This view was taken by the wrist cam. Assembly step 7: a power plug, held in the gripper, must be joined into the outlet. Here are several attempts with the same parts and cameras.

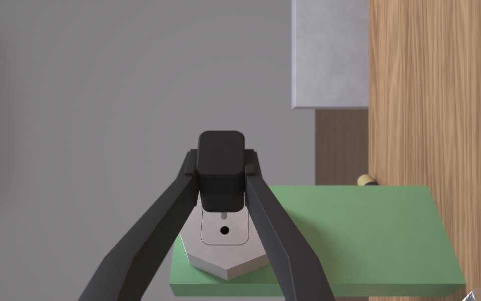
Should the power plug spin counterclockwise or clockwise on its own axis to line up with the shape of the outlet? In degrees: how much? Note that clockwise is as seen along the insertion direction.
0°
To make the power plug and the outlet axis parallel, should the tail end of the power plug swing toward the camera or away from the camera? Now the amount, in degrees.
0°
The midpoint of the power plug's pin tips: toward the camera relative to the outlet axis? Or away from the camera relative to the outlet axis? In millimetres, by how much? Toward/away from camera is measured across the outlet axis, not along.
0.0 mm
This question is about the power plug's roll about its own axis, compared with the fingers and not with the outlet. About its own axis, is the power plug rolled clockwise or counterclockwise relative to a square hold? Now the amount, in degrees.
0°
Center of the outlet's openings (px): (225, 217)
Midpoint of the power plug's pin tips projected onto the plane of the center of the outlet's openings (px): (225, 217)

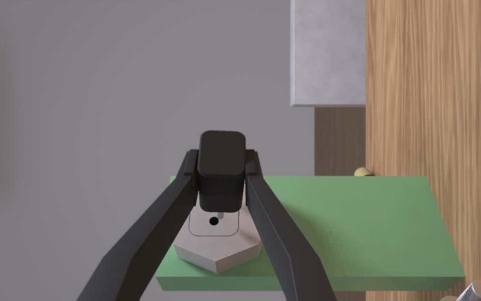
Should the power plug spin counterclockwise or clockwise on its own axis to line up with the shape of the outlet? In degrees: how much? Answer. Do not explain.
0°
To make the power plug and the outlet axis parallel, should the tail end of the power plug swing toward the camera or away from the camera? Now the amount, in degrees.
Away, 1°
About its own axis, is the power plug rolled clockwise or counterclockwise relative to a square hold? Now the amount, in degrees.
0°
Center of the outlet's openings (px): (214, 208)
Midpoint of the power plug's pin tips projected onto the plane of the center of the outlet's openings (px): (221, 208)

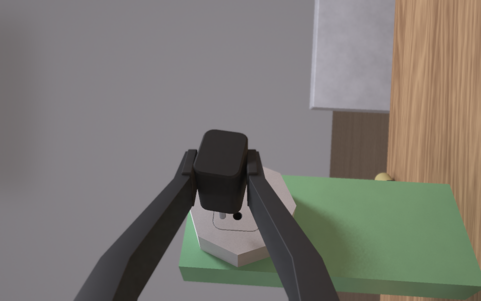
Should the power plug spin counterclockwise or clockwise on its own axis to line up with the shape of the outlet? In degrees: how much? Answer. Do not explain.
Counterclockwise, 7°
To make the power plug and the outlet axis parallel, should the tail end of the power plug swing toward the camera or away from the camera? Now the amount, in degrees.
0°
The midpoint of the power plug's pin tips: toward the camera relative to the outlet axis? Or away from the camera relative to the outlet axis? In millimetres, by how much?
Toward, 5.5 mm
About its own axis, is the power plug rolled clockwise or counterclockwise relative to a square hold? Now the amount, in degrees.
Clockwise, 11°
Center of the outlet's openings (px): (238, 203)
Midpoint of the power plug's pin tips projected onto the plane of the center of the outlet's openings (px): (226, 211)

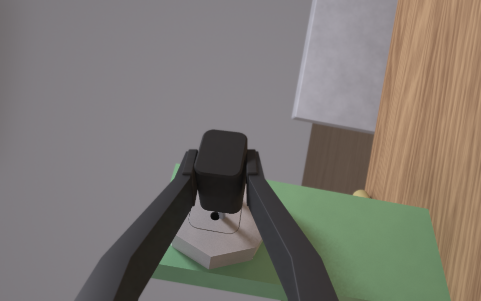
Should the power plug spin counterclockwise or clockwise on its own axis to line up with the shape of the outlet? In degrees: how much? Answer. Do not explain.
Counterclockwise, 2°
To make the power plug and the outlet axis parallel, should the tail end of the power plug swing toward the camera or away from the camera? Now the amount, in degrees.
Away, 1°
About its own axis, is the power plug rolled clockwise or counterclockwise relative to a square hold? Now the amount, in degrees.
Clockwise, 9°
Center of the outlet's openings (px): (217, 203)
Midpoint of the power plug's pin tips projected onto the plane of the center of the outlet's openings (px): (224, 204)

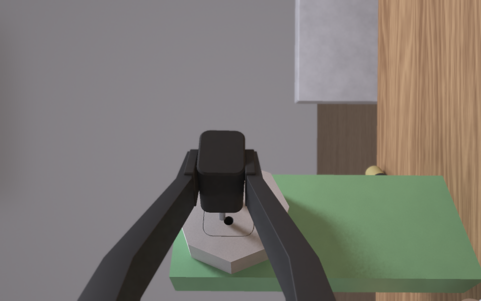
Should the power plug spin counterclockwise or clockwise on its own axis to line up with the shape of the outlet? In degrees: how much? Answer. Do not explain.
0°
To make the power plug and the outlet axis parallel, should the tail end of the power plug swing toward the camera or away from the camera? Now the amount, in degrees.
Toward, 2°
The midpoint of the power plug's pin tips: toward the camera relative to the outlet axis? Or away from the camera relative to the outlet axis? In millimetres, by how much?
Away, 1.1 mm
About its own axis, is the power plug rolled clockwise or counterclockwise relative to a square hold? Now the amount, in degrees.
0°
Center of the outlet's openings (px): (229, 207)
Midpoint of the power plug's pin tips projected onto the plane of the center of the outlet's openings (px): (222, 206)

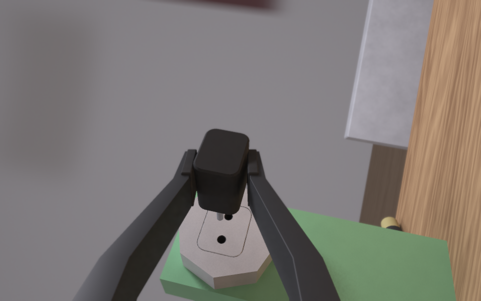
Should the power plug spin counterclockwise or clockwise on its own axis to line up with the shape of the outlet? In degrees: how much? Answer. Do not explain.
0°
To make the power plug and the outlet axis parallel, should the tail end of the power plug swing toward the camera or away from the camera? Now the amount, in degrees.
0°
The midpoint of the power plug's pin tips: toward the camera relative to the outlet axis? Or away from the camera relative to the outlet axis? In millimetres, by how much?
Away, 0.5 mm
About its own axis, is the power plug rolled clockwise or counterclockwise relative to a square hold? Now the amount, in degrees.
Clockwise, 14°
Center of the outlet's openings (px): (225, 227)
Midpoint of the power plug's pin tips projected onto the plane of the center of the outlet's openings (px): (224, 227)

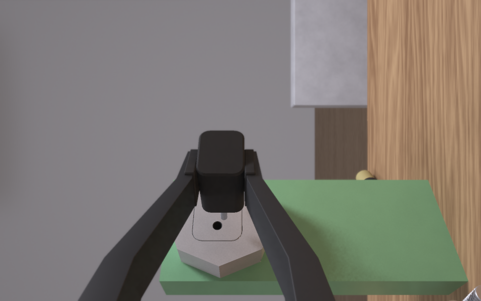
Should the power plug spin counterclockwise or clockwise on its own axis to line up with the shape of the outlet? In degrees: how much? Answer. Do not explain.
0°
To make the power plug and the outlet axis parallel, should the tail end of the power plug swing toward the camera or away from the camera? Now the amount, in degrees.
Toward, 1°
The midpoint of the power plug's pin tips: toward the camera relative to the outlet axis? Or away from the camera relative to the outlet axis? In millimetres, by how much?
Away, 0.8 mm
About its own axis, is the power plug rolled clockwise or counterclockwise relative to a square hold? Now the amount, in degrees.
0°
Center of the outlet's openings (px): (218, 212)
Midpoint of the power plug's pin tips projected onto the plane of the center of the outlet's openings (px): (224, 211)

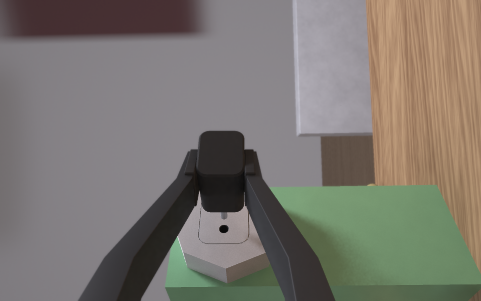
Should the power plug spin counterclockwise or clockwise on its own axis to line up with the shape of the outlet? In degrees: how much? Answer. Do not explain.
0°
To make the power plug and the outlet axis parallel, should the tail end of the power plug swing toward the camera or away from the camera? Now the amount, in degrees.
Away, 6°
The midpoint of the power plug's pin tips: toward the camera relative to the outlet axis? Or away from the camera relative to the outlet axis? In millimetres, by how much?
Away, 4.1 mm
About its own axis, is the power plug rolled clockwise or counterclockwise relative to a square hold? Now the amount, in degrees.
0°
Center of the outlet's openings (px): (224, 216)
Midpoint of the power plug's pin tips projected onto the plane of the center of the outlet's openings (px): (225, 211)
